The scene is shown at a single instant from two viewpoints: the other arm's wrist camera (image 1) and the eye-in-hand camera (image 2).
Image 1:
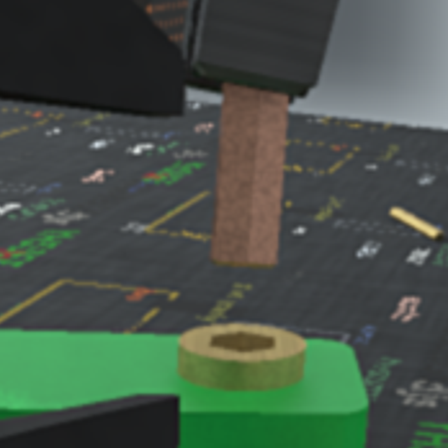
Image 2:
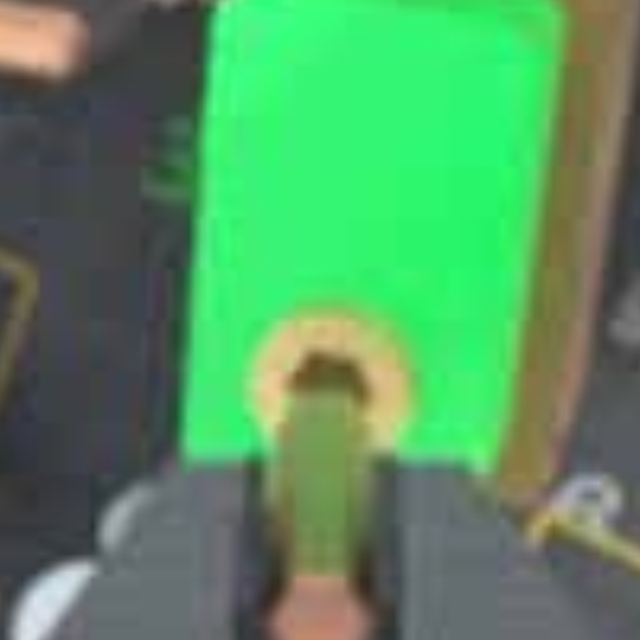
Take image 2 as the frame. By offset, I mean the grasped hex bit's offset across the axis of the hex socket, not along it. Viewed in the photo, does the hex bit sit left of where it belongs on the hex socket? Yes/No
No

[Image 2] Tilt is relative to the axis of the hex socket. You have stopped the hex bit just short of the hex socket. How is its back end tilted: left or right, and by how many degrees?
Right, 13°

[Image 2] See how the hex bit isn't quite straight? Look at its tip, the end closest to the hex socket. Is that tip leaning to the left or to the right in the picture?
Left

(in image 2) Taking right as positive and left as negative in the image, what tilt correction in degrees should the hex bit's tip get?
13°

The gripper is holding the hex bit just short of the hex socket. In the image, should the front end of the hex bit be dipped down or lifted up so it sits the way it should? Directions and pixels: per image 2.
down

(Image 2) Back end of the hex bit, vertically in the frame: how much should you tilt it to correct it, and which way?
2°, up
